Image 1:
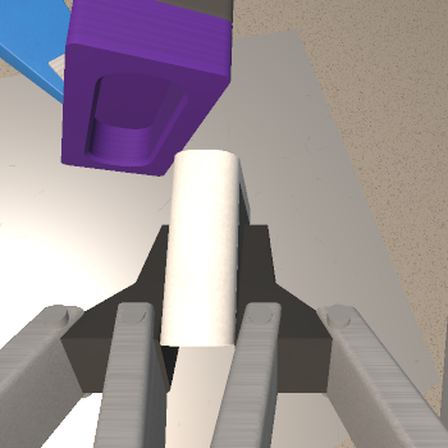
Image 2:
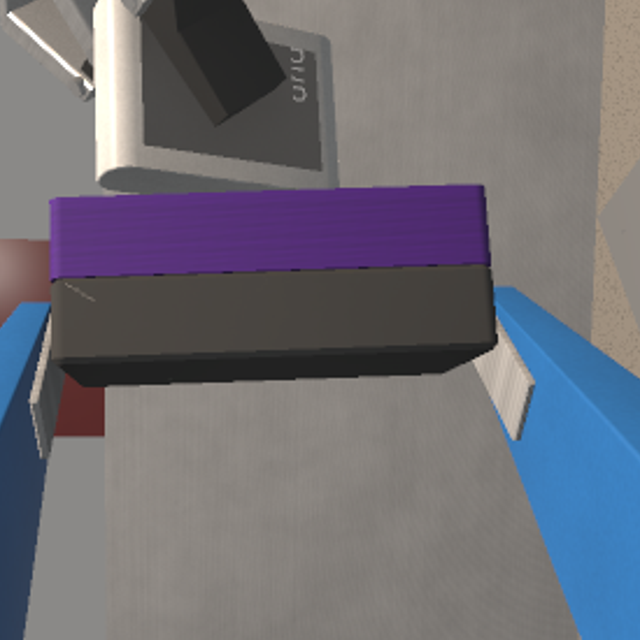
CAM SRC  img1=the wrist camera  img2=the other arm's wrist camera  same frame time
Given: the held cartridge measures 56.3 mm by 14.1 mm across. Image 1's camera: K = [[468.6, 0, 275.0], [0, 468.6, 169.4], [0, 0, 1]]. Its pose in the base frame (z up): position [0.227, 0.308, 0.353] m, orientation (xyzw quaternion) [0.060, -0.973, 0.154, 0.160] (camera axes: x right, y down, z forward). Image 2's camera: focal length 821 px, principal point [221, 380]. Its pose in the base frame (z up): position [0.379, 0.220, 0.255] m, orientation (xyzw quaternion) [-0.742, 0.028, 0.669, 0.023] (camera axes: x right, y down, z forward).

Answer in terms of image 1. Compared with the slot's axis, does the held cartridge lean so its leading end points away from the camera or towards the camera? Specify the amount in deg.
0°
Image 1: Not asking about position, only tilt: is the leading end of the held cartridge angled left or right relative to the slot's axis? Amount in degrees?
0°
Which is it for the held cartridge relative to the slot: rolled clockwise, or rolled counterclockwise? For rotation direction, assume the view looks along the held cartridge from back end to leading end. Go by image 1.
counterclockwise
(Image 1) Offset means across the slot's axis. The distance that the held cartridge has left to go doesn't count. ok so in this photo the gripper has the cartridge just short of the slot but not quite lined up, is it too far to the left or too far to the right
too far to the right
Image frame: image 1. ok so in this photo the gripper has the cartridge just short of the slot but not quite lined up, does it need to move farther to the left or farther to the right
farther to the left
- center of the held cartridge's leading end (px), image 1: [219, 187]
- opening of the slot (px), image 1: [129, 130]
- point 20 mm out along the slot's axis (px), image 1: [121, 202]
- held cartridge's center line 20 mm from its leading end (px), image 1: [215, 263]
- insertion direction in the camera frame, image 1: [0.00, -0.95, 0.32]
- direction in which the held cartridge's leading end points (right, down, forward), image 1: [0.00, -0.95, 0.32]
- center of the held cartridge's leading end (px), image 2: [224, 192]
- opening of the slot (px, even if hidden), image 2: [262, 221]
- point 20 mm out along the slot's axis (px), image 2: [257, 121]
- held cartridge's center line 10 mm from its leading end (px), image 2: [222, 149]
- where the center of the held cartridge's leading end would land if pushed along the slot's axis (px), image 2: [227, 257]
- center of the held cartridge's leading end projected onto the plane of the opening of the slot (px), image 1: [221, 135]
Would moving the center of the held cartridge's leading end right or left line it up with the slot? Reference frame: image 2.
right
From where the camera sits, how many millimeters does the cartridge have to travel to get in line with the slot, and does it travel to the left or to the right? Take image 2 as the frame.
7.5 mm, to the right
